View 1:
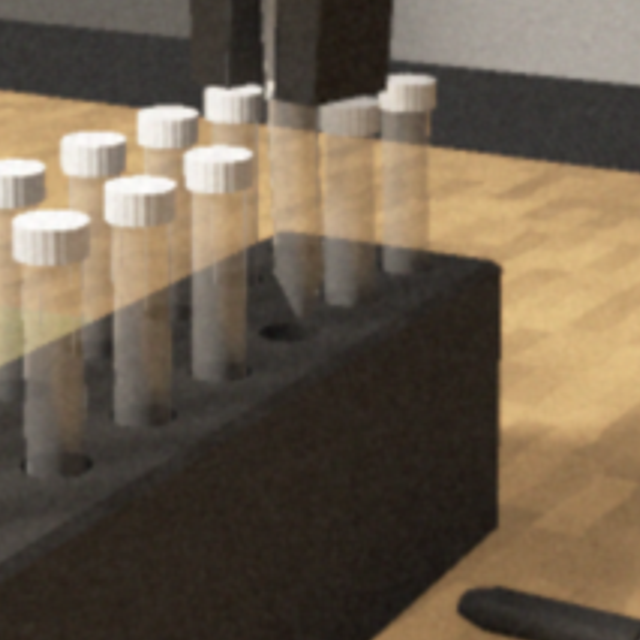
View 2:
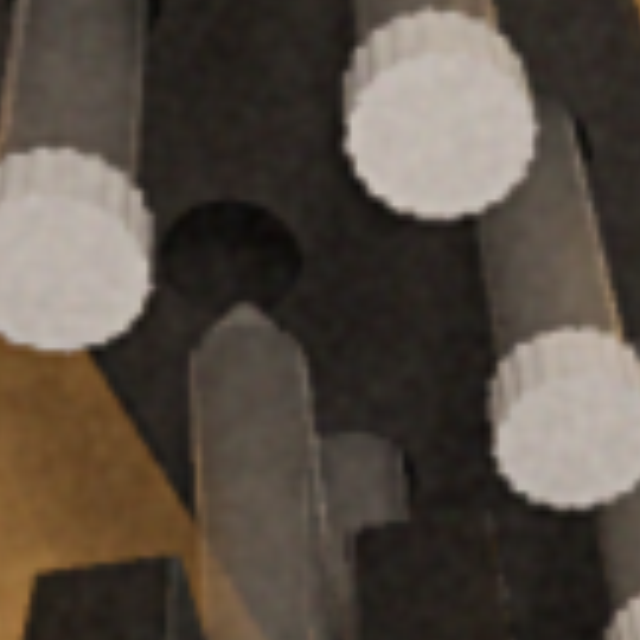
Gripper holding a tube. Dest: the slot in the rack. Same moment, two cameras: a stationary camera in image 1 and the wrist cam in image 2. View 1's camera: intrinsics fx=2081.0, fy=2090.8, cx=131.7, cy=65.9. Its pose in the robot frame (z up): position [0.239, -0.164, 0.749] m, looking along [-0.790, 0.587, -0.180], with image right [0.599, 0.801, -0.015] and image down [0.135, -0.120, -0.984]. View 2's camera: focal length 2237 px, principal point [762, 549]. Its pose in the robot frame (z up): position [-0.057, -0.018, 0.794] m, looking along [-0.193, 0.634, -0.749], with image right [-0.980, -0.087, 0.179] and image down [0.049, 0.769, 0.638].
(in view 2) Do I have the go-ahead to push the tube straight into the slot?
No. Tilt the tube's tail end 3° left, pivoting on its tip. Move the tube 1.0 mm left and 4.1 mm closer to the camera. Then push it straight in.

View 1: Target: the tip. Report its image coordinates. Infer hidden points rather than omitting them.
[302, 316]

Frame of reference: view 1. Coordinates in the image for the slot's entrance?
[288, 332]

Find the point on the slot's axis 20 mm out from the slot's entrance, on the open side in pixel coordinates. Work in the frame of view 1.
[288, 230]

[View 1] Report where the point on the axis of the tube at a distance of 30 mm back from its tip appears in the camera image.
[294, 163]

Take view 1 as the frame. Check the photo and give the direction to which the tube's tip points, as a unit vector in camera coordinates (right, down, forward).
[0.06, 0.99, 0.16]

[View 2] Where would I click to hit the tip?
[242, 315]

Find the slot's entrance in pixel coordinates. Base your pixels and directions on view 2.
[230, 259]

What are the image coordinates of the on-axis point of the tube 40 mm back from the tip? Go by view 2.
[270, 613]

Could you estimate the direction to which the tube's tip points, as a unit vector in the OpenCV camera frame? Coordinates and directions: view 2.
[-0.23, -0.62, 0.75]

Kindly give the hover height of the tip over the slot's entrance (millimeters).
2.3 mm

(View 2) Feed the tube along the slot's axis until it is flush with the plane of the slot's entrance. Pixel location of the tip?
[242, 300]

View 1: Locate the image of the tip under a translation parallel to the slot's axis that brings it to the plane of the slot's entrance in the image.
[302, 327]
